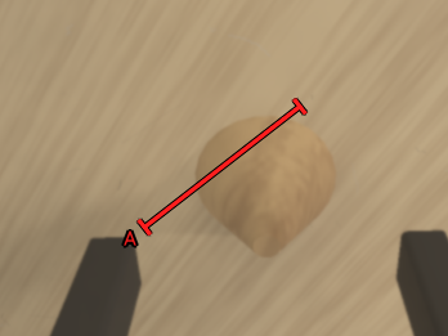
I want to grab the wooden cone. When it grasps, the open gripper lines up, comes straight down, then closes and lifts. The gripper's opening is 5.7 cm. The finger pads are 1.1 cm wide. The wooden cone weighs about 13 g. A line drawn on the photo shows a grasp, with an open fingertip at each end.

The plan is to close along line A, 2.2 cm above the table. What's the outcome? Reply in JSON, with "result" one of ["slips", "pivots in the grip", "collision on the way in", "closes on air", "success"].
{"result": "closes on air"}
